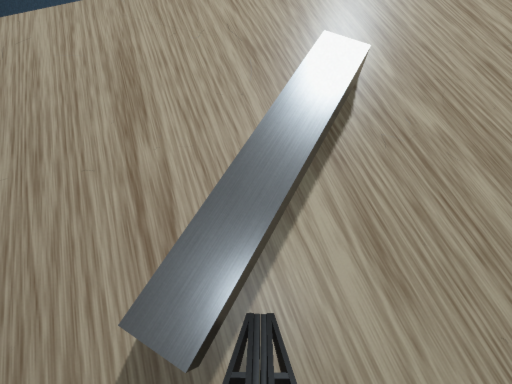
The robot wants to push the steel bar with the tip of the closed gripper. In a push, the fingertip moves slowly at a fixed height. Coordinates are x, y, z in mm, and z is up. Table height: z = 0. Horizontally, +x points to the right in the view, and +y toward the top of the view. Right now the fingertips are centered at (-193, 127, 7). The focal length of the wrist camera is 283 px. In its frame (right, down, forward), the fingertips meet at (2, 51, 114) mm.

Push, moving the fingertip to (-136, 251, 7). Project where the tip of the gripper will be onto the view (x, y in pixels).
(354, 93)

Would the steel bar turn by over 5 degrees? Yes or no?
No
